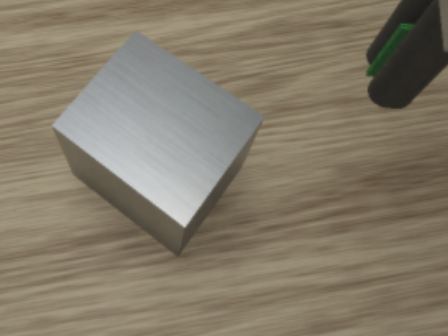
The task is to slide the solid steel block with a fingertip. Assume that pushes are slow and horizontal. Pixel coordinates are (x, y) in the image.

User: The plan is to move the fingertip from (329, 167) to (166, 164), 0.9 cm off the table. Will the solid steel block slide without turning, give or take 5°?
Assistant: No
